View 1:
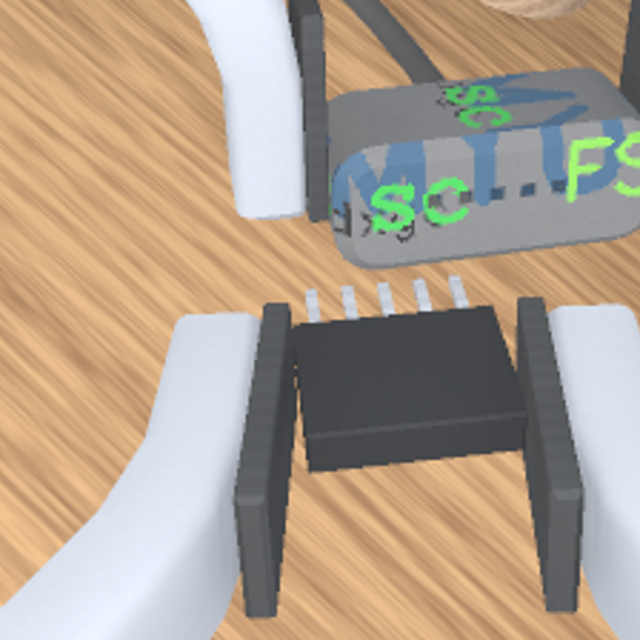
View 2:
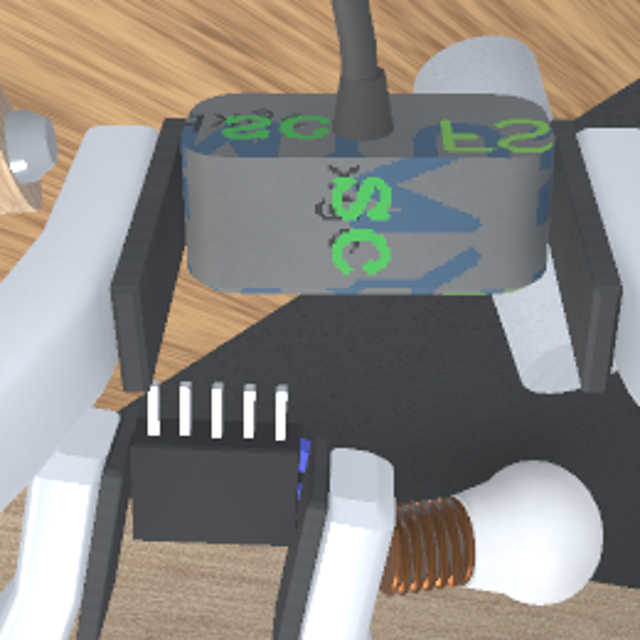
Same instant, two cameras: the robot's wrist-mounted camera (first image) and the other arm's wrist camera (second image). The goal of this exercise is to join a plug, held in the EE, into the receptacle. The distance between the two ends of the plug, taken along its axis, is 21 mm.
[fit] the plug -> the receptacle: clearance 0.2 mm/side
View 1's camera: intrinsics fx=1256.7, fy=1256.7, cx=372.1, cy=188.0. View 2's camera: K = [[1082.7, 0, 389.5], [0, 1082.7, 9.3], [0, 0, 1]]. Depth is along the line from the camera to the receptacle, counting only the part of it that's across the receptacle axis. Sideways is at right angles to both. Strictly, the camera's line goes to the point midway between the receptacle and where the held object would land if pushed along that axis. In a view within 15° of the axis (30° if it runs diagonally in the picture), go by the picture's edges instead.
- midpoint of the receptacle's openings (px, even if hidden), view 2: (362, 266)
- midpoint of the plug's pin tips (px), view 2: (217, 386)
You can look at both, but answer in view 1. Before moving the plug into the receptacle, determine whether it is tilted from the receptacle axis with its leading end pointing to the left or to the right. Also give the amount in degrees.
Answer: 5° right
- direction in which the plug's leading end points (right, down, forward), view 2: [0.07, -0.92, -0.39]
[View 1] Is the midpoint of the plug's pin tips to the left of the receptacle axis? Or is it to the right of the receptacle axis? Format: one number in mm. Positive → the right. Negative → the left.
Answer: -14.7
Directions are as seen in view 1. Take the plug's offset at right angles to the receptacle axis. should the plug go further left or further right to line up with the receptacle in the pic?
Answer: further right
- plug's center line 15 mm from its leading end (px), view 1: (406, 392)
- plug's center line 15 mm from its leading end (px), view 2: (217, 488)
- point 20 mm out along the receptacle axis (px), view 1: (554, 295)
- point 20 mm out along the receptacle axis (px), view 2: (361, 423)
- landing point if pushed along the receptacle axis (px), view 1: (356, 211)
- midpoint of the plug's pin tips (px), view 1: (382, 286)
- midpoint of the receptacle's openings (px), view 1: (498, 194)
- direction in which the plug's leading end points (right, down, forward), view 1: [-0.13, -0.55, 0.83]
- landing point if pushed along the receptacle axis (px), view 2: (212, 266)
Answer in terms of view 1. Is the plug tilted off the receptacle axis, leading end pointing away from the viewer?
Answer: no
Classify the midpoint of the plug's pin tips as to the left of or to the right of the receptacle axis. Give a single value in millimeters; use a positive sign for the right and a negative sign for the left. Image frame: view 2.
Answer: -15.7
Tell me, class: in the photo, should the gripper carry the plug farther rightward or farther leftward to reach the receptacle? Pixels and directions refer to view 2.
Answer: It should carry it farther rightward.
